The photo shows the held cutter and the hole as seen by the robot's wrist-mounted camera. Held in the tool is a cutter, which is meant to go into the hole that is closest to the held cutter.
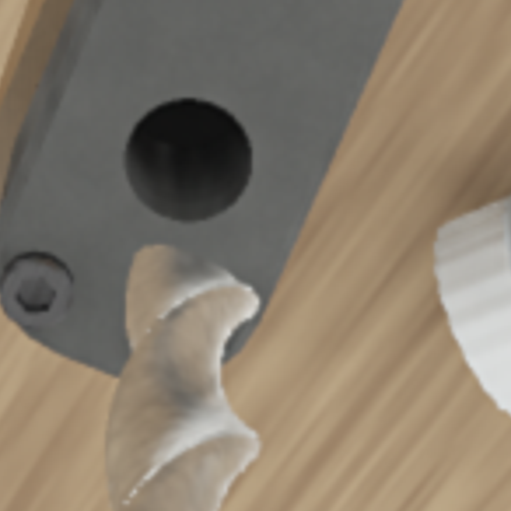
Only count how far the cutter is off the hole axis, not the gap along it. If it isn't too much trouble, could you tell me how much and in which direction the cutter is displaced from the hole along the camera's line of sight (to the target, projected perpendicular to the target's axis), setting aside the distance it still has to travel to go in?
3.1 mm away from the camera

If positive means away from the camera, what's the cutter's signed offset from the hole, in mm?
+3.1 mm

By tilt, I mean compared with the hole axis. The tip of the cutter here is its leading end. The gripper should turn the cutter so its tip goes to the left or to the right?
So the tip goes to the left.

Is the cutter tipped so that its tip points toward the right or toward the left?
Its tip points toward the right.
